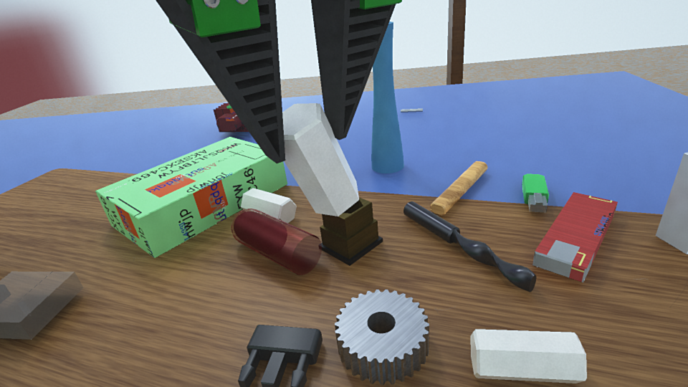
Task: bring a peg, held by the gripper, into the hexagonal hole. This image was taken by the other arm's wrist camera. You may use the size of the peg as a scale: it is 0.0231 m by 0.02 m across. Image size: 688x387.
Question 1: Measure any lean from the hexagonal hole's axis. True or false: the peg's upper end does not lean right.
true
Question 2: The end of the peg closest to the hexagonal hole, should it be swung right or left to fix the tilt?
It should be swung left.
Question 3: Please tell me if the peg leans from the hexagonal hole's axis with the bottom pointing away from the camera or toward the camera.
away
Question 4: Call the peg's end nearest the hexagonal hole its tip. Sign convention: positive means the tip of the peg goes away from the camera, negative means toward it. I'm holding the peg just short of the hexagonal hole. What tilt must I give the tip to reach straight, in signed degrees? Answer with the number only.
-16
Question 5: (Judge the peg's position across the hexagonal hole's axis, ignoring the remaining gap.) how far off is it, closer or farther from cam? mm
closer, 81.6 mm
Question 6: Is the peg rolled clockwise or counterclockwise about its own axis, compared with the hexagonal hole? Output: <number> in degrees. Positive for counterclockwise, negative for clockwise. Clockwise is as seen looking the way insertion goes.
-14
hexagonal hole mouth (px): (346, 205)
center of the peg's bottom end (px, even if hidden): (337, 198)
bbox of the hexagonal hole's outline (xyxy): [330, 197, 362, 213]
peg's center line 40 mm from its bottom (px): (300, 130)
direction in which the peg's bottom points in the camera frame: [0.34, 0.65, 0.68]
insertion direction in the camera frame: [0.10, 0.87, 0.48]
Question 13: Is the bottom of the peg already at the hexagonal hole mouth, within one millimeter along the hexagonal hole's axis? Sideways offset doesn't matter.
no
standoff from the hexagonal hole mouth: 51.7 mm
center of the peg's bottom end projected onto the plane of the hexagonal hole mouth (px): (348, 286)
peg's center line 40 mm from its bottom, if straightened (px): (326, 111)
